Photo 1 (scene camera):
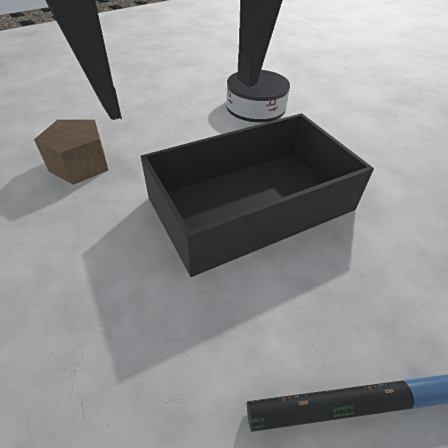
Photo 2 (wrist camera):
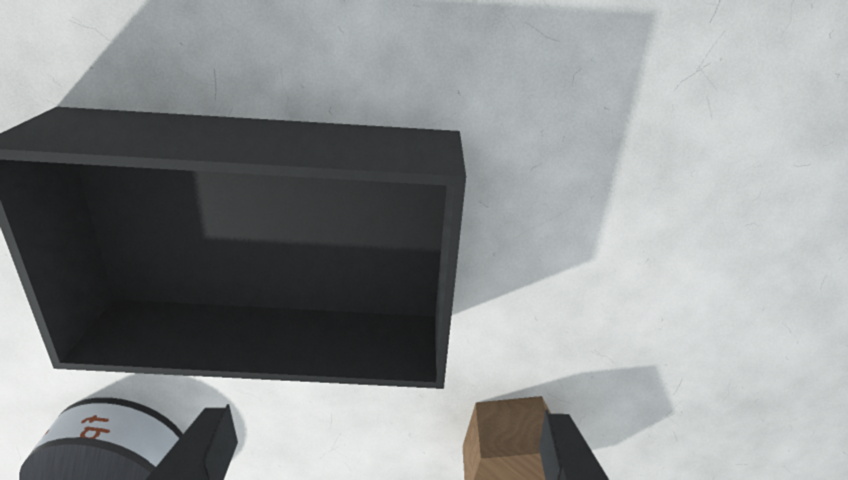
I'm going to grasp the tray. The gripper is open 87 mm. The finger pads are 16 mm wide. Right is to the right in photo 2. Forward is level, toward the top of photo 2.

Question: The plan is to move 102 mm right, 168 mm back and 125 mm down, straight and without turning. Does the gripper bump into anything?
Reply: Yes

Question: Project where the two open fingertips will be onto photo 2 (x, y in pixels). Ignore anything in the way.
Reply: [501, 453] and [639, 455]

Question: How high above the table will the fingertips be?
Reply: 5 mm

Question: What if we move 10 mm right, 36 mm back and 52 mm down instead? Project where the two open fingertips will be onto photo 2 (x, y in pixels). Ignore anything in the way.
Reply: [316, 384] and [535, 388]

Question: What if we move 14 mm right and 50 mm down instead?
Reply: [316, 314] and [556, 318]

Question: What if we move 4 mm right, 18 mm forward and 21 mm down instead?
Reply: [257, 326] and [549, 331]
